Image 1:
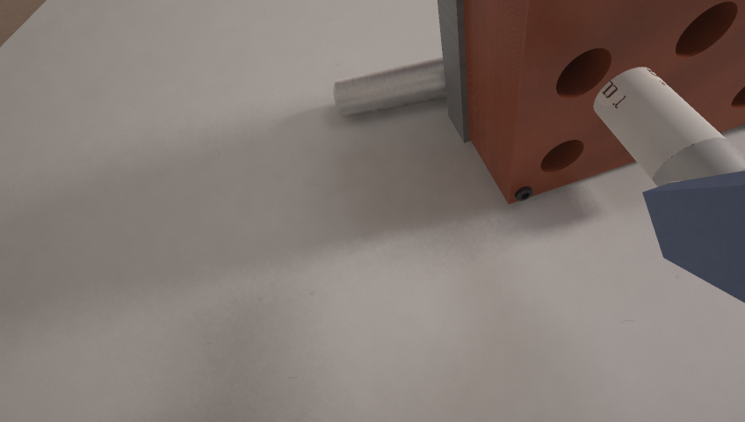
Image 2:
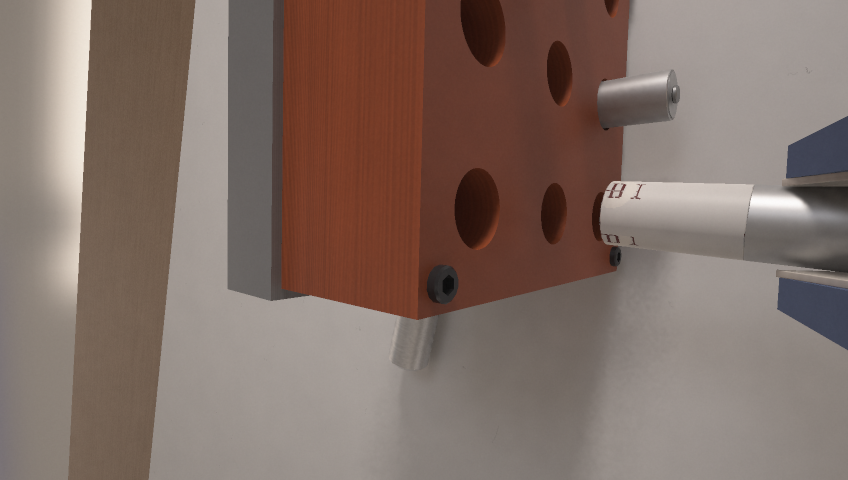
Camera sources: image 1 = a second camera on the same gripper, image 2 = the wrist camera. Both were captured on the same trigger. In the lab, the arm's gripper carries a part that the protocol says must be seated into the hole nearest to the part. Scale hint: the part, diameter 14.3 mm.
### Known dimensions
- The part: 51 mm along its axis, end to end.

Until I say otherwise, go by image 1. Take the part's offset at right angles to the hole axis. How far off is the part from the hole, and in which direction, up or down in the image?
3 mm up
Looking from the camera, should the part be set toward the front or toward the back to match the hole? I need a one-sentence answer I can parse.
It should be set toward the back.
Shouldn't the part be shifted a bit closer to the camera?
No
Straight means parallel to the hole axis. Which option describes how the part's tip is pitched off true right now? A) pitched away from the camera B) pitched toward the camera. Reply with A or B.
A
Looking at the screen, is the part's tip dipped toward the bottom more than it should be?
No
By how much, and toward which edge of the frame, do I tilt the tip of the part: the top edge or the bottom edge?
3° toward the bottom edge
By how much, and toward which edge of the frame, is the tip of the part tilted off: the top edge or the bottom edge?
3° toward the top edge
